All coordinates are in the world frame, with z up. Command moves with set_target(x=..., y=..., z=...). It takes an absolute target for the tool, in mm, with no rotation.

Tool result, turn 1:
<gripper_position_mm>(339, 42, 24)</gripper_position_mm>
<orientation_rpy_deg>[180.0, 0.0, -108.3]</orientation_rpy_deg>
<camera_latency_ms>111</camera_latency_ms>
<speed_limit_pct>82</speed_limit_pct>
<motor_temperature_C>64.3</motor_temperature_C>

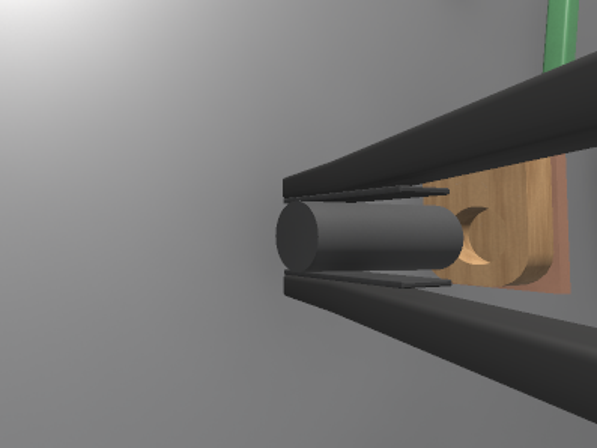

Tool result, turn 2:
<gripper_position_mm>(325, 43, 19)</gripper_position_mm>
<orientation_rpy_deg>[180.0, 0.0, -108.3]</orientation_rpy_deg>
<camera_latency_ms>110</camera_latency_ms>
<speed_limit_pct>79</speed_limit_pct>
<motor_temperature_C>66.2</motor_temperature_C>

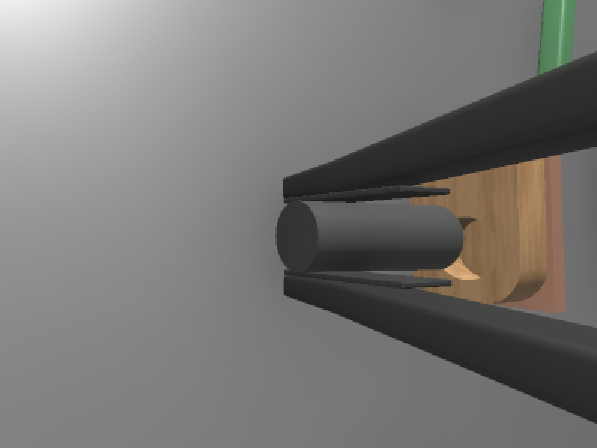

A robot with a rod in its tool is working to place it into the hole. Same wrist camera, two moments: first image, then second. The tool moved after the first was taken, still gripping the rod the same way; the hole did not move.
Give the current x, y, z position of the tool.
(325, 43, 19)

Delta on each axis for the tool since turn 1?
(-14, 1, -5)

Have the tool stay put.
set_target(x=325, y=43, z=19)
